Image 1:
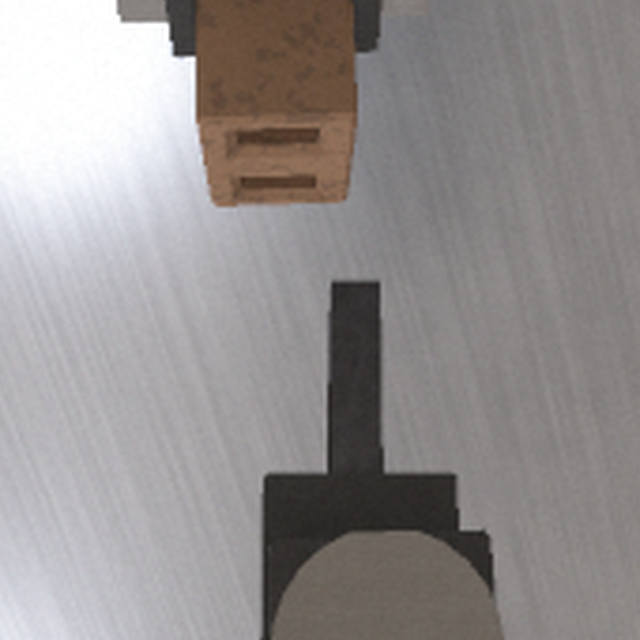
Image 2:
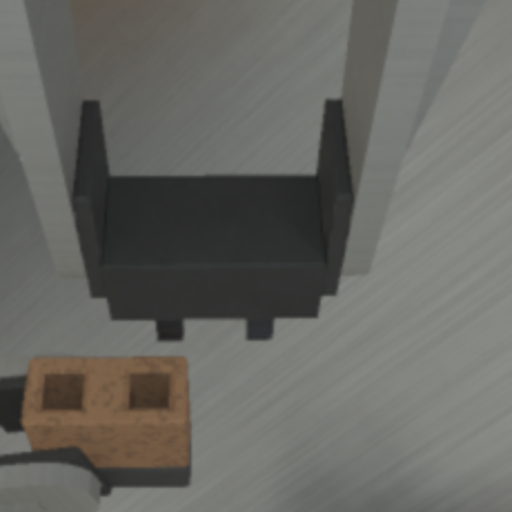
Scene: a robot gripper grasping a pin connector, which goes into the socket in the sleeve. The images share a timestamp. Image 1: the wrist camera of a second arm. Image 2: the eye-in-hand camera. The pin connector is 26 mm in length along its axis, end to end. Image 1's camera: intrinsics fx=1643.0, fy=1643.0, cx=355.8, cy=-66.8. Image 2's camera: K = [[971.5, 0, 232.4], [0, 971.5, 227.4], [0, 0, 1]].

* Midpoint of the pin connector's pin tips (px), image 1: [352, 300]
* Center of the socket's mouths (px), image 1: [278, 167]
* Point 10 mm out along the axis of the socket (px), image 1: [282, 311]
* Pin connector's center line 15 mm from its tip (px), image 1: [353, 505]
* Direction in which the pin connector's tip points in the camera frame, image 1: [-0.01, -0.92, 0.40]
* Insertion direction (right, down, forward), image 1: [-0.04, -0.92, 0.39]
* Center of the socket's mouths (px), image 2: [106, 388]
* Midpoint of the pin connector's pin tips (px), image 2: [215, 329]
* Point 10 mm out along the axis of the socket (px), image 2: [98, 352]
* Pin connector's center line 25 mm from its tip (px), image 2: [213, 223]
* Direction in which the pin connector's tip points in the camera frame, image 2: [-0.01, 0.57, 0.82]
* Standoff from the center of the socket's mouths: 0.0066 m
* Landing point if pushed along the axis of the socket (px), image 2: [215, 353]
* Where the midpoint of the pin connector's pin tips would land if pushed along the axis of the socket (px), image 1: [348, 215]
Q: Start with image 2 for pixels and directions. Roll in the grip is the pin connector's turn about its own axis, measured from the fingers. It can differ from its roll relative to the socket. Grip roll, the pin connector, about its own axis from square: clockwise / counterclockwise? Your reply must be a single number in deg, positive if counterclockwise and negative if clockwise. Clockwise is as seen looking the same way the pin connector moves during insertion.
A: 0.0
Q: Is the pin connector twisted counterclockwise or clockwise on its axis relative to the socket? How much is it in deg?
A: 0.0°
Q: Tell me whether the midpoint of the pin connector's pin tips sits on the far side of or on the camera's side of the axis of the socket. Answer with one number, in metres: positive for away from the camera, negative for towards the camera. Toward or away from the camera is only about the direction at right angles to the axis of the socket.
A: +0.0036
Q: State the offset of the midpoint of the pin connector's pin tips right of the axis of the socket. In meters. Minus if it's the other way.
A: +0.0157
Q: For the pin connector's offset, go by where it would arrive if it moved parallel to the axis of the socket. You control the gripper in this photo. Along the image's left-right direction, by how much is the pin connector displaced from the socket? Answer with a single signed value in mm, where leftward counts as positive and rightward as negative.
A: -15.7 mm
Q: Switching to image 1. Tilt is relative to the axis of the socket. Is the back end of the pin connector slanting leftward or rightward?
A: It slants leftward.
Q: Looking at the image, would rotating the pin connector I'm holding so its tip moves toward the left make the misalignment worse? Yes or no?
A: No
